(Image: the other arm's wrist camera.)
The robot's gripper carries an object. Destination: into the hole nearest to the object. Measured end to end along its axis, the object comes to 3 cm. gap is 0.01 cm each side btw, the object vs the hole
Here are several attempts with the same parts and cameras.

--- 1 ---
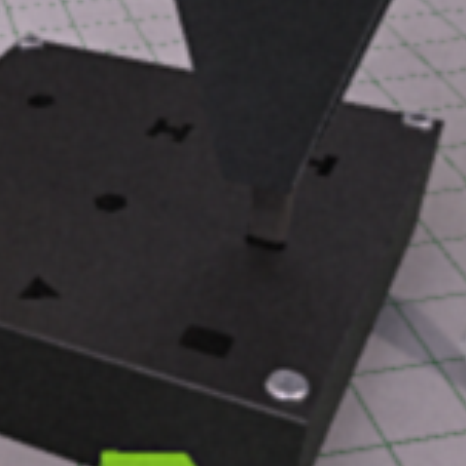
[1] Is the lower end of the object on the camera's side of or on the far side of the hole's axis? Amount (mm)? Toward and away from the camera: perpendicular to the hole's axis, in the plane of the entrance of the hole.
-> 0.0 mm
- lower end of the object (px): (266, 233)

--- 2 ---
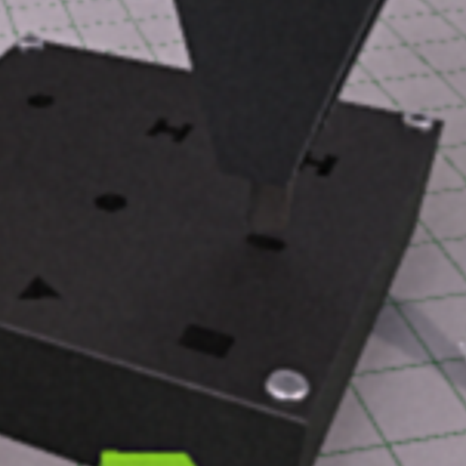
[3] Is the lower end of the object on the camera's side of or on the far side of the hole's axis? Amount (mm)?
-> 2.6 mm to the far side
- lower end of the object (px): (266, 224)

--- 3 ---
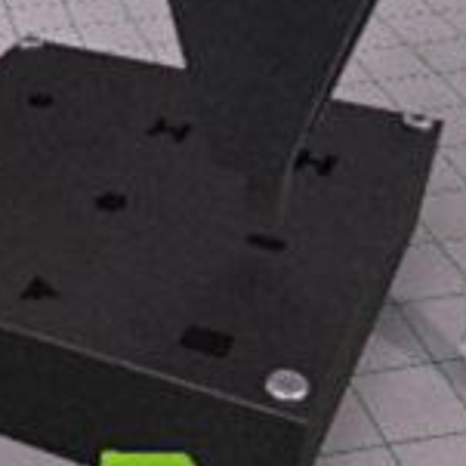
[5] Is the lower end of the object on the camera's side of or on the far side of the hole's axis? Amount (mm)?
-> 1.9 mm to the camera's side
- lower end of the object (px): (263, 219)

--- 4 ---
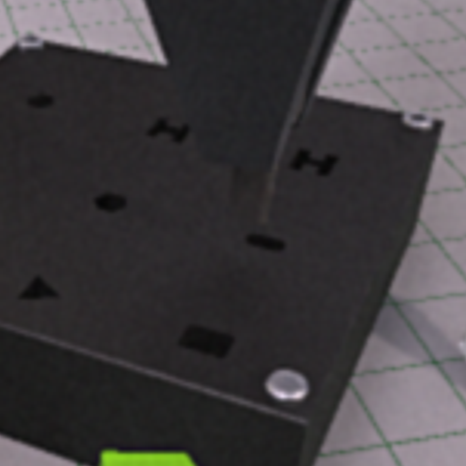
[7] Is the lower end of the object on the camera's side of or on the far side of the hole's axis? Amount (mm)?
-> 3.3 mm to the camera's side
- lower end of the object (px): (247, 215)

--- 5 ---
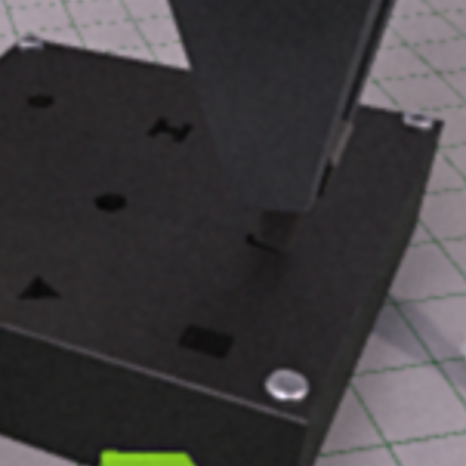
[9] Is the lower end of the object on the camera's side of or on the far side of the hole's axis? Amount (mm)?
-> 0.4 mm to the camera's side
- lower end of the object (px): (273, 239)
